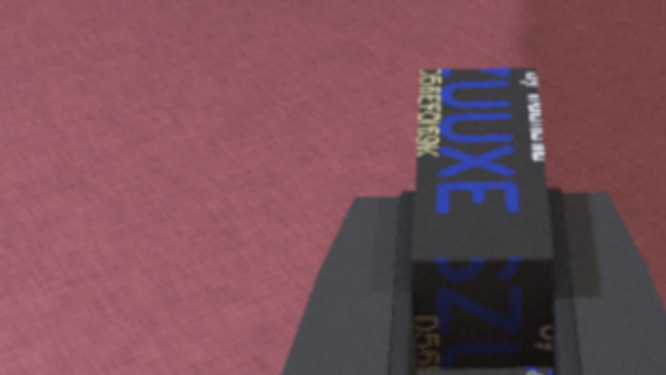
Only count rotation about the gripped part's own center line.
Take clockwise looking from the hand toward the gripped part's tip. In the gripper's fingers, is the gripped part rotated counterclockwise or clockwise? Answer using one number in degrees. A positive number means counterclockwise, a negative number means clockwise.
0
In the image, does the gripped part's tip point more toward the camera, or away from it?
away
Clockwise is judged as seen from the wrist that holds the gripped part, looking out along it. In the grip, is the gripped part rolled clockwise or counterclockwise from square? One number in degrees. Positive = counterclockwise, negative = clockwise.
0
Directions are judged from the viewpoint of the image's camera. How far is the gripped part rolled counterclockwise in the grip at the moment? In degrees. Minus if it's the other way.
0
